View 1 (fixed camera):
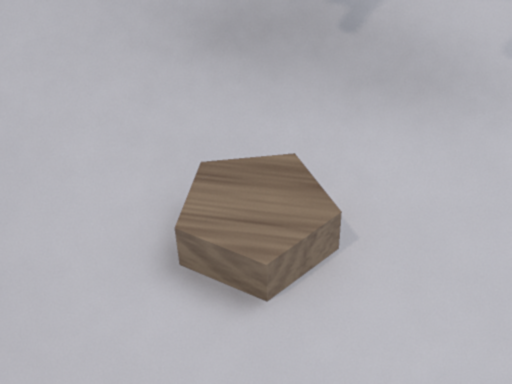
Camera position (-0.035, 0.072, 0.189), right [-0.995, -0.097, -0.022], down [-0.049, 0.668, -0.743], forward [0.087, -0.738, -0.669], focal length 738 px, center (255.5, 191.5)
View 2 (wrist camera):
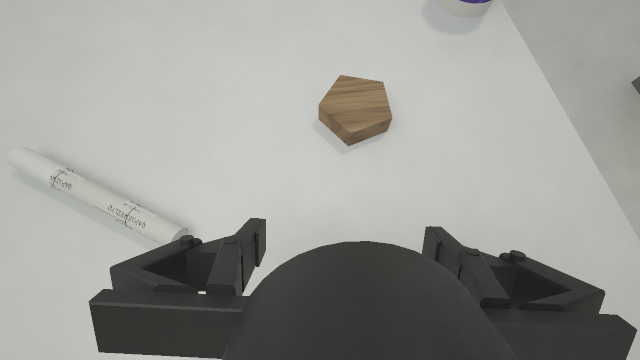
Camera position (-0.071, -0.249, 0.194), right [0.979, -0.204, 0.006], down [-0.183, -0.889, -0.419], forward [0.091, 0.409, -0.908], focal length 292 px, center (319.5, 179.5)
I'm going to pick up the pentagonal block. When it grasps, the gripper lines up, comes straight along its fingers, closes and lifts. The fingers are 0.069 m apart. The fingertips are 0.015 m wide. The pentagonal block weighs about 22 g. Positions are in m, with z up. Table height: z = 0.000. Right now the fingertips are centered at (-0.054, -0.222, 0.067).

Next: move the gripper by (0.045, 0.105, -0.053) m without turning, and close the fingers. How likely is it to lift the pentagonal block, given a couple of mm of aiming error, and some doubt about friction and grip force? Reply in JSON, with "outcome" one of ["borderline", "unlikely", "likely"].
{"outcome": "borderline"}

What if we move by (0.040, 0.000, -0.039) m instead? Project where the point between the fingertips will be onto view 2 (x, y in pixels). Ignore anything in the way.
(406, 240)

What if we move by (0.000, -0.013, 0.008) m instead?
(353, 264)
